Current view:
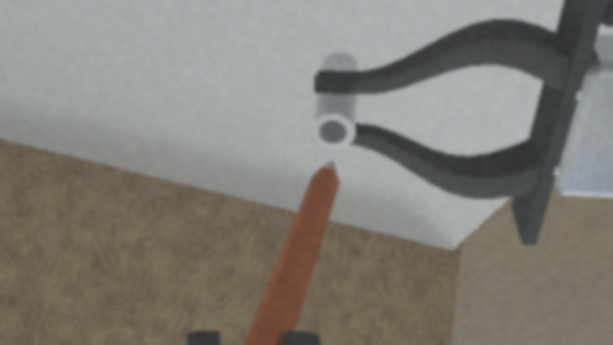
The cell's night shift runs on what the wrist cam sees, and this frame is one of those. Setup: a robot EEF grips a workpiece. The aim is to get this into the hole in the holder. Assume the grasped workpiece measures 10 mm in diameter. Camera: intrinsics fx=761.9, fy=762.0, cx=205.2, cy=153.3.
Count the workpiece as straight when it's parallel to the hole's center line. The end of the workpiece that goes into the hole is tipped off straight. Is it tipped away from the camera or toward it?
away

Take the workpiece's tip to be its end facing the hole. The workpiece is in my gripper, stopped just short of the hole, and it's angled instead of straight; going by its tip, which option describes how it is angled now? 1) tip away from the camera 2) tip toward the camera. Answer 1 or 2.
1

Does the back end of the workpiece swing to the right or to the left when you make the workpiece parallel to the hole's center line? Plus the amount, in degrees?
right, 5°

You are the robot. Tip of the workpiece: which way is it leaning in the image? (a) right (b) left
a

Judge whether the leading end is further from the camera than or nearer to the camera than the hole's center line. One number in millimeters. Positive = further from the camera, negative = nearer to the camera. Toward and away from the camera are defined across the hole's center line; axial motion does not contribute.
2.9
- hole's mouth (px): (332,132)
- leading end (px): (332,161)
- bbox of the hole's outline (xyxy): [318, 120, 346, 143]
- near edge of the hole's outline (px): (333,120)
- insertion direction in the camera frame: [0.19, -0.58, 0.79]
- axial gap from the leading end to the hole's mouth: 14.4 mm
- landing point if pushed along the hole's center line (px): (334,138)
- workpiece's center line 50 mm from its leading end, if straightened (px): (322,255)
